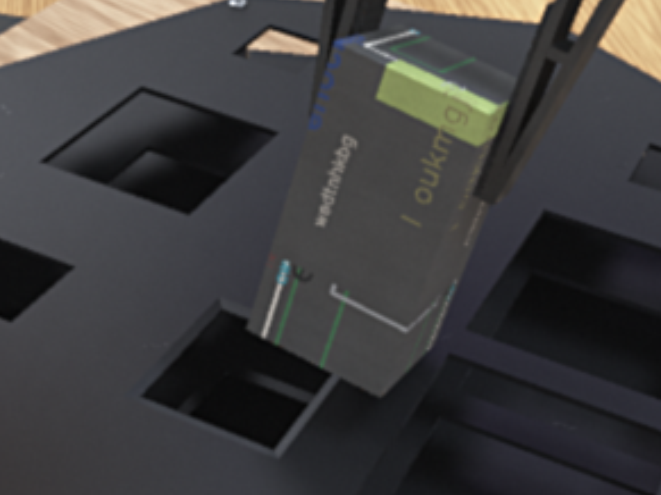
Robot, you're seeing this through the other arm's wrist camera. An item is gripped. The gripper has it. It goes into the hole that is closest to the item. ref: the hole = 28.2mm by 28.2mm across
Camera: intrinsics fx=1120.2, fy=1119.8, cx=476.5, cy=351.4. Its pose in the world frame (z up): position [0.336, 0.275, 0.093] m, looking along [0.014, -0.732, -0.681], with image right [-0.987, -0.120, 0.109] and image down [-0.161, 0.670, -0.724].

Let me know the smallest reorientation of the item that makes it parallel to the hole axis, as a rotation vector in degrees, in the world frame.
[-15, 13, 0]
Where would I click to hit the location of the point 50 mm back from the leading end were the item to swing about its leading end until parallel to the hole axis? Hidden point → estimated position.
(353, 105)
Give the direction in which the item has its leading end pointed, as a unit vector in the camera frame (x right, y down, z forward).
[-0.35, 0.82, 0.45]
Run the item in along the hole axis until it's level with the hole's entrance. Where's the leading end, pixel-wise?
(343, 368)
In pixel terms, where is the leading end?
(344, 337)
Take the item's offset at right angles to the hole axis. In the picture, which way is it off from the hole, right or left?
right
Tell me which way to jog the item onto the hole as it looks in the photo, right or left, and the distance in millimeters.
Left, 18.3 millimeters
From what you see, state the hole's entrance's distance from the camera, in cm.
21.7 cm
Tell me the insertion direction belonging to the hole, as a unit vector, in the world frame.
[0.00, 0.00, -1.00]
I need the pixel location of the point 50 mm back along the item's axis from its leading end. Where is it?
(432, 91)
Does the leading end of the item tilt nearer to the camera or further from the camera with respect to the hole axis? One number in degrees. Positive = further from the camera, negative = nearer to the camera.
-12.3
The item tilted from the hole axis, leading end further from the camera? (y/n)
No
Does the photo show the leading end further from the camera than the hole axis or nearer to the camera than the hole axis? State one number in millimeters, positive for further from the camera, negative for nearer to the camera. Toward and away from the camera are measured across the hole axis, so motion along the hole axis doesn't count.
0.9
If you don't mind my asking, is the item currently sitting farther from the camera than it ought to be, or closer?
farther
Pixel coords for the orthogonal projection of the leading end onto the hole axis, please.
(245, 341)
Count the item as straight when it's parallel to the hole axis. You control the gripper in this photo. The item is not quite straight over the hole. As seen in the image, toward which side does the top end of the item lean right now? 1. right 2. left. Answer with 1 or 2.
1
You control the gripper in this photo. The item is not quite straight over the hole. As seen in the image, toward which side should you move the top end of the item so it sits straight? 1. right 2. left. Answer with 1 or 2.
2
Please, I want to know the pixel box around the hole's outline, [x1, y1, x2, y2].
[139, 305, 347, 447]
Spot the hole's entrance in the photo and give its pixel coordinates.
(246, 372)
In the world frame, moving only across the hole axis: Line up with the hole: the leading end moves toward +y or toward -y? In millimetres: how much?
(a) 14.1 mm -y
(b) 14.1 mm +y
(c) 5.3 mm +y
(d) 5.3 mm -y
c
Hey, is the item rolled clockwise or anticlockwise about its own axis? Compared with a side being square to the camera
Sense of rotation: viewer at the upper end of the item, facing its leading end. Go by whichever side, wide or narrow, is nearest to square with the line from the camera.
Clockwise
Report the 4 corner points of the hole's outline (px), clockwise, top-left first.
(222, 305), (347, 352), (274, 447), (139, 393)
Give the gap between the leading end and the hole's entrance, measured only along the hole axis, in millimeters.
8.0 mm
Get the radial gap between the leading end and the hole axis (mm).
18.4 mm
